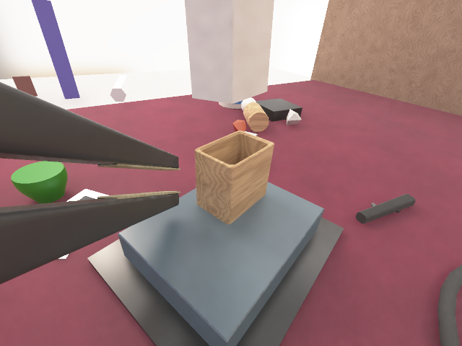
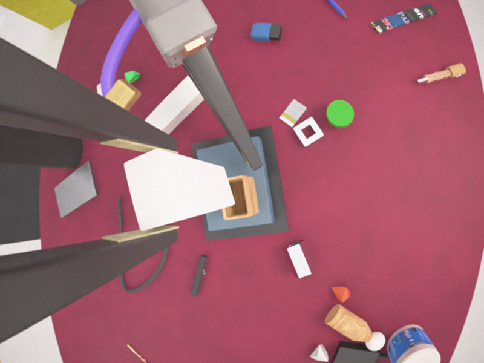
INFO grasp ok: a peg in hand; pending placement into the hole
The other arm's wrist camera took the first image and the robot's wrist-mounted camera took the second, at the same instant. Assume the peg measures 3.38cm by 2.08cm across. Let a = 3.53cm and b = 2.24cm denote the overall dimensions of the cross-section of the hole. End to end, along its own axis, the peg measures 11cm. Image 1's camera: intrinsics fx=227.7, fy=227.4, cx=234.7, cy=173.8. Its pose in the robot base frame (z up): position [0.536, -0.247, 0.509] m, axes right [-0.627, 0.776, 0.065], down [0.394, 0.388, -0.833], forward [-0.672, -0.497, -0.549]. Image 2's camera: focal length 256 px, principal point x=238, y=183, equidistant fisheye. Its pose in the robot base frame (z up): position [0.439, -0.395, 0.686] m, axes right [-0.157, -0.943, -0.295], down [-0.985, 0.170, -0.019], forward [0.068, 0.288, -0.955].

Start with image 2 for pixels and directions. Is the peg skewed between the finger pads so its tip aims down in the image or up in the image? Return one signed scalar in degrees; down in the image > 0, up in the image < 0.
0
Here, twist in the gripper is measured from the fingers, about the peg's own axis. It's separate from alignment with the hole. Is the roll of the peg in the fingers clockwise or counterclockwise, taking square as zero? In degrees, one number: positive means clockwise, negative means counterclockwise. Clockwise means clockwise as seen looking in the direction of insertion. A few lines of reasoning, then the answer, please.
Across its tip, its midline runs from x=212, y=170 to x=224, y=207
Square in the fingers, that would run from x=218, y=169 to x=218, y=208
So it's rolled about 17° counterclockwise
=> -17
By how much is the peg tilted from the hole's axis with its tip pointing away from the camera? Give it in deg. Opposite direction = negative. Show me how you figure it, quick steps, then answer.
Tip at x=218, y=189
50 mm back along its center line: x=196, y=189
If it were straight, that would be at x=191, y=189
The difference has a component of 5.5 px toward the camera
At about 1.31 px/mm, that's 5.5 / 1.31 = 4.2 mm
Its back end leans asin(4.2 / 50) = 5° that way, so its tip points away from the camera
=> 5
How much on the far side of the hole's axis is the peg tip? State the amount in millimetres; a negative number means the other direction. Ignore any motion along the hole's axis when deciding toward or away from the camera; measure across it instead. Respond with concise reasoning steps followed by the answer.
Image 2: tip at x=218, y=189, hole at x=233, y=198
Image 1: tip at x=232, y=94, hole at x=236, y=146
Let g be the gap along the axis, d the offset away from image 2's camera, and s the offset downward in image 2
s ≈ -9.0 mm
In image 2 it looks 12.2 mm out along the axis: 0.32 g + 0.95 d + 0.05 s = 12.2
In image 1 it looks 23.6 mm out along the axis: 0.9 g - 0.3 d + 0.33 s = 23.6
Solving: g = 30.5 mm, d = 3.0 mm
=> 3.0
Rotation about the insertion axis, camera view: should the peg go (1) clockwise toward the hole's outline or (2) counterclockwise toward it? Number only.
1
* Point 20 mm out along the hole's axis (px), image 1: x=239, y=111
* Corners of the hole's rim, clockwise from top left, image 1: x=200, y=149, x=240, y=131, x=269, y=143, x=231, y=164
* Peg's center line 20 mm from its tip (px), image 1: x=232, y=44
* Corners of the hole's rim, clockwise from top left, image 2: x=220, y=182, x=241, y=178, x=247, y=214, x=225, y=217
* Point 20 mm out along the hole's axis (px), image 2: x=226, y=198
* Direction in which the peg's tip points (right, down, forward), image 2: [0.21, 0.02, 0.98]
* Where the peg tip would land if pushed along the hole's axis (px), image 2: x=229, y=188
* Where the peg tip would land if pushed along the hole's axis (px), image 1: x=229, y=152
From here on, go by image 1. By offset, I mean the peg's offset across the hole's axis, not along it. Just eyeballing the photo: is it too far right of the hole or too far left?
It's too far left.
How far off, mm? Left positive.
3.9 mm
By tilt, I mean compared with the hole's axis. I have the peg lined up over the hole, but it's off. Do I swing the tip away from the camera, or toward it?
Away from the camera.
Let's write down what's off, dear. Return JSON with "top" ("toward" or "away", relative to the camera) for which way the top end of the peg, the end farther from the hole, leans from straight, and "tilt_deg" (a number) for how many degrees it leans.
{"top": "away", "tilt_deg": 4}
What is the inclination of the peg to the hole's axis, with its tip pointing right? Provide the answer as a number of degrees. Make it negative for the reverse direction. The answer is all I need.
3
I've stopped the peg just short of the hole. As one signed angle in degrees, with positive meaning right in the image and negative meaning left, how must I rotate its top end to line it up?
3°
